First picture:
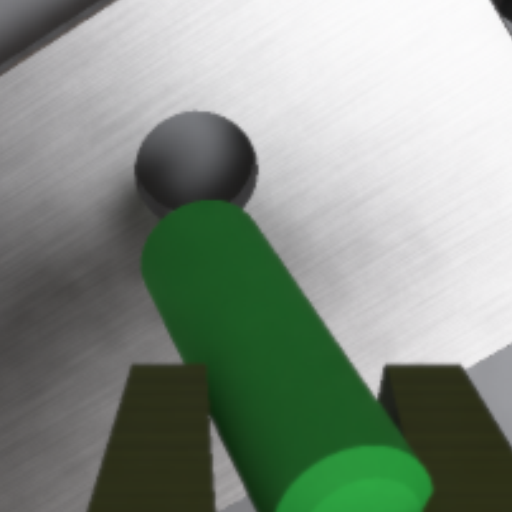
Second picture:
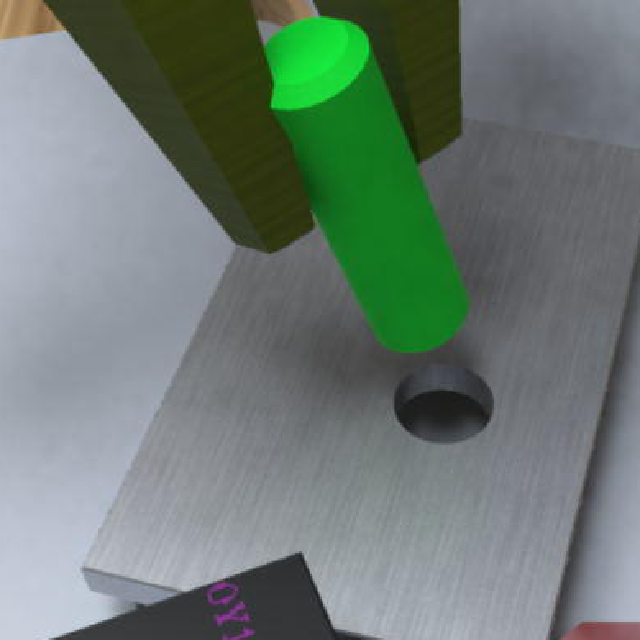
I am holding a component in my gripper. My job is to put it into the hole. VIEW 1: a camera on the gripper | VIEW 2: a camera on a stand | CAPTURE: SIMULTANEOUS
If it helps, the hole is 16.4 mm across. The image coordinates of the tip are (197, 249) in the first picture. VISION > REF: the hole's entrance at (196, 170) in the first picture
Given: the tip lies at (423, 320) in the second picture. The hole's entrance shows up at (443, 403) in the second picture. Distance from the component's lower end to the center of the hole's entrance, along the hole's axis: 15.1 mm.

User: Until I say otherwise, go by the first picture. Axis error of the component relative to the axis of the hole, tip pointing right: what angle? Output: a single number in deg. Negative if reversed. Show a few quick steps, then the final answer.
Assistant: Tip at (197, 249)
30 mm back along its center line: (277, 386)
If it were straight, that would be at (211, 346)
The difference has a component of 59.3 px right
At about 9.73 px/mm, that's 59.3 / 9.73 = 6.1 mm
Its back end leans asin(6.1 / 30) = 12° that way, so its tip points left
So: -12
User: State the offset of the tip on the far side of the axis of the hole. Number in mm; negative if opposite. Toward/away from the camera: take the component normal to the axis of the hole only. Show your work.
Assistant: The first picture: tip at (197, 249), hole at (196, 170)
The second picture: tip at (423, 320), hole at (443, 403)
Let g be the gap along the axis, d the offset away from the first picture's camera, and s the offset to the right in the first picture
s ≈ -1.4 mm
In the first picture it looks 9.5 mm out along the axis: 0.28 g + 0.96 d + 0.01 s = 9.5
In the second picture it looks 12.7 mm out along the axis: 0.61 g + 0.47 d - 0.64 s = 12.7
Solving: g = 15.1 mm, d = 5.5 mm
So: 5.5
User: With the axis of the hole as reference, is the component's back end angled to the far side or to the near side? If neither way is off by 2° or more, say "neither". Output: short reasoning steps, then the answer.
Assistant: If it were straight, the component would be seen about 20° from end-on
It's seen about 33° from end-on
Its back end leans 33 - 20 = 13° to the far side, so its tip points to the near side
So: far side
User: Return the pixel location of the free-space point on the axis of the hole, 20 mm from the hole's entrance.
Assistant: (204, 217)
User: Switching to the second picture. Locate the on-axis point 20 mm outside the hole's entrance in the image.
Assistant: (446, 321)
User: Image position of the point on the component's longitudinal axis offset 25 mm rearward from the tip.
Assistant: (374, 209)
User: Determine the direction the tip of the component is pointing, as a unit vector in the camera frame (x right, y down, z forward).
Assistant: [0.28, 0.50, 0.82]
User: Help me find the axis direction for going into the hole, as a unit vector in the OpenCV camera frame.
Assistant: [0.00, 0.55, 0.83]
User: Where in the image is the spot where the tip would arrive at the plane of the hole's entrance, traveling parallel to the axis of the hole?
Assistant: (422, 381)
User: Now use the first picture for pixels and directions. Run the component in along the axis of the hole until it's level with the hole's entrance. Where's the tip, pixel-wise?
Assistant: (192, 211)
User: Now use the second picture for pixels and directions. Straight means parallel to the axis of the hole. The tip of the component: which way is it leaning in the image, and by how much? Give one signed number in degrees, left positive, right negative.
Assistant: -16°
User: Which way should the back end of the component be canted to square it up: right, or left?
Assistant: It should be canted right.
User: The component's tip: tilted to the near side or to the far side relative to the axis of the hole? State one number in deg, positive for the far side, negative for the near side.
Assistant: 2
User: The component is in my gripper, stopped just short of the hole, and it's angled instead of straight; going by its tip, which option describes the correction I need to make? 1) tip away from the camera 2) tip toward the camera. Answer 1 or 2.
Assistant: 2
